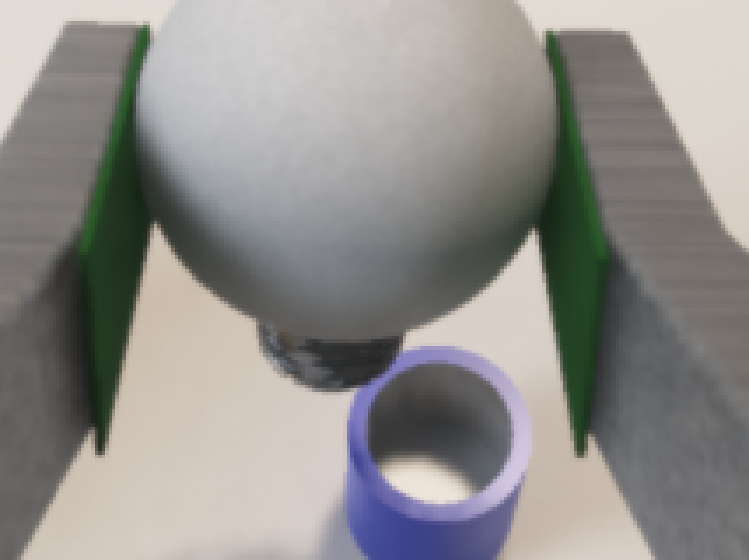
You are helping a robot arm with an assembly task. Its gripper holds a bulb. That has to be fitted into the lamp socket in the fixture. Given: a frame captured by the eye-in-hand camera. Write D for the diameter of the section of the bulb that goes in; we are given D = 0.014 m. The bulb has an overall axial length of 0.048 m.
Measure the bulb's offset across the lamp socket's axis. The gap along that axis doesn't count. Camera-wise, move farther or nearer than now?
Nearer
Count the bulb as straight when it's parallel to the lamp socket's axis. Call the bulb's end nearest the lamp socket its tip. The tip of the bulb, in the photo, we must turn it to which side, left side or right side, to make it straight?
right
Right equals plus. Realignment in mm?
11.0 mm
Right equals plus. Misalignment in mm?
-11.0 mm
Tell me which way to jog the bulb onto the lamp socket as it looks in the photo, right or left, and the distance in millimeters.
Right, 11.0 millimeters
